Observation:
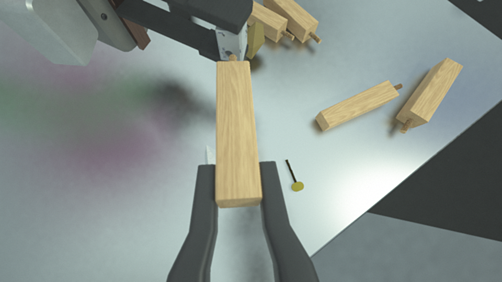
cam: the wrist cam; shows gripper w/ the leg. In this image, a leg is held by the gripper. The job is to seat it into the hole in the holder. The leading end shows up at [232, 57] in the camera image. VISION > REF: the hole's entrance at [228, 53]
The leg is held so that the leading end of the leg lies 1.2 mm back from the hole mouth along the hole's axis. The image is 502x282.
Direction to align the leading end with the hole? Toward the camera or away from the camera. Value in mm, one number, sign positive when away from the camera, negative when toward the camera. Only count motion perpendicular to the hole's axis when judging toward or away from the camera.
-1.1

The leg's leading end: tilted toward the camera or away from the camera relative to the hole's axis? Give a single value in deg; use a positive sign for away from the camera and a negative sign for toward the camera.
+16

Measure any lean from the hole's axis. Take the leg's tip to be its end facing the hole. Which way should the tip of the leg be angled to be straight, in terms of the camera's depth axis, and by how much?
Toward the camera, 16°

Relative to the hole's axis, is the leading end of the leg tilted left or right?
left

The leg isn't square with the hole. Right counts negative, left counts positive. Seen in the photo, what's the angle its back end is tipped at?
-10°

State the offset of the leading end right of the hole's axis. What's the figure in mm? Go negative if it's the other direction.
+3.5

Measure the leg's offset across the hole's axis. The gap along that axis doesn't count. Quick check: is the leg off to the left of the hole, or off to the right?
It's off to the right.
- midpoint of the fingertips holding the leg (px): [237, 168]
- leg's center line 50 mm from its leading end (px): [234, 108]
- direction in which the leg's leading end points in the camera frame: [-0.07, -0.86, 0.50]
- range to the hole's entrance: 15.4 cm
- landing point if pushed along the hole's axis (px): [232, 56]
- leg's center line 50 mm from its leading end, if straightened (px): [218, 116]
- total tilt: 19 degrees
